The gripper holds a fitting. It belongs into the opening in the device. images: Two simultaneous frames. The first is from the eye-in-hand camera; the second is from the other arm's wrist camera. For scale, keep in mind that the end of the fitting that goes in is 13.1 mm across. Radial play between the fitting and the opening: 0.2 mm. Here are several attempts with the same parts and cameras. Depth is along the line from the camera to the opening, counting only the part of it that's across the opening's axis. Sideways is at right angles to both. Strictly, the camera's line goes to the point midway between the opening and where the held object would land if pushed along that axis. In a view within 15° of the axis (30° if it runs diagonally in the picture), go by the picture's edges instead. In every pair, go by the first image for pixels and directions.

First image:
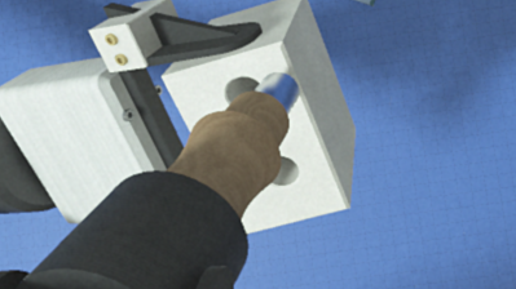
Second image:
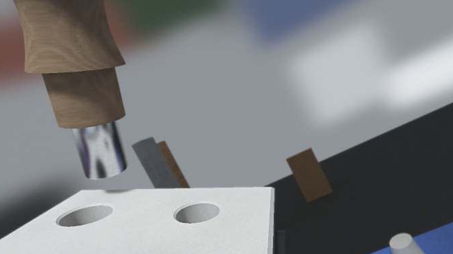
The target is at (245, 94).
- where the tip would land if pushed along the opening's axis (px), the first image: (285, 78)
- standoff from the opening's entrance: 8.5 mm

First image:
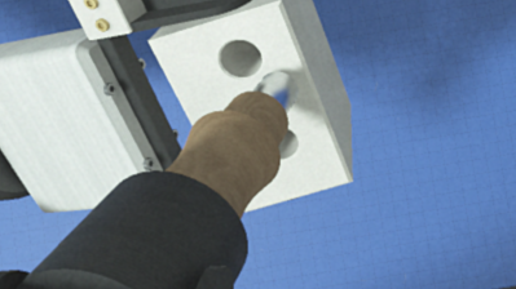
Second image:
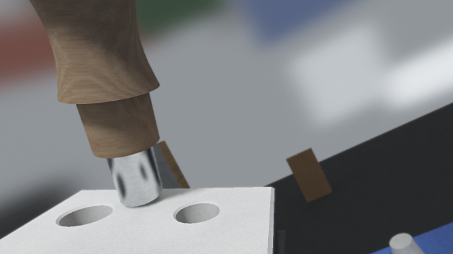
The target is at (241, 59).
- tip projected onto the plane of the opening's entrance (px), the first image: (280, 85)
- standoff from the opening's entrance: 2.1 mm

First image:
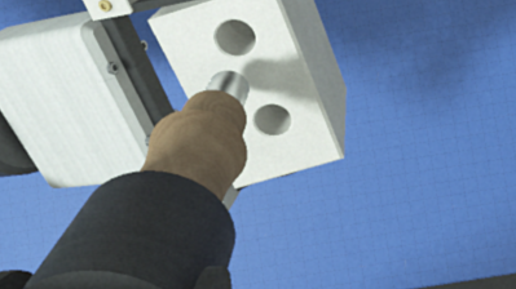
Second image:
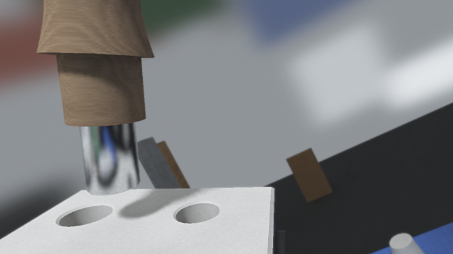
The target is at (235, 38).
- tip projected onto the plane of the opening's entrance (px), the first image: (236, 73)
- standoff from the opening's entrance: 11.0 mm

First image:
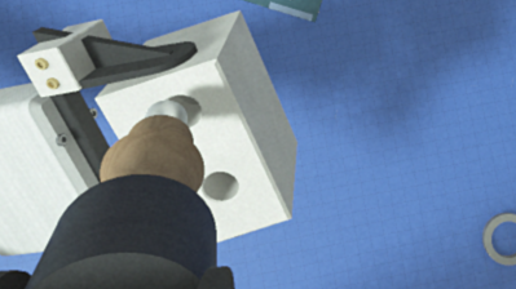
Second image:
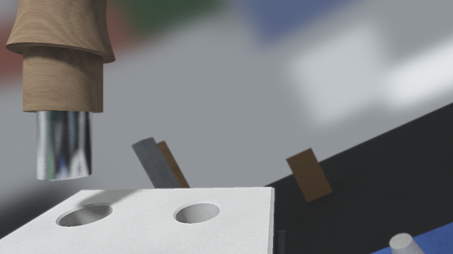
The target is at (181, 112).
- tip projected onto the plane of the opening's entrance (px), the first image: (175, 101)
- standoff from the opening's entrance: 12.3 mm

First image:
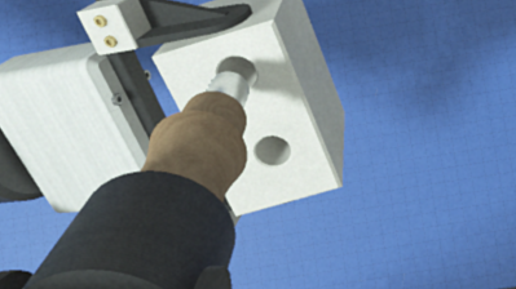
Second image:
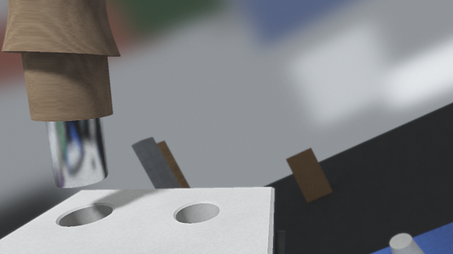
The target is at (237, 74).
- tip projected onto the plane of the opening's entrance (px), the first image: (237, 74)
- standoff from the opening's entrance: 11.4 mm

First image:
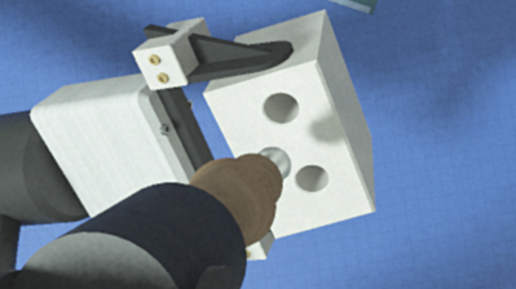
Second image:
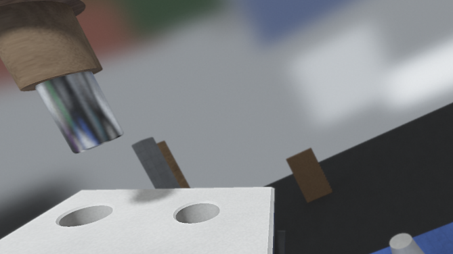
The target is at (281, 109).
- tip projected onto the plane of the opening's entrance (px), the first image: (282, 128)
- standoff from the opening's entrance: 23.5 mm
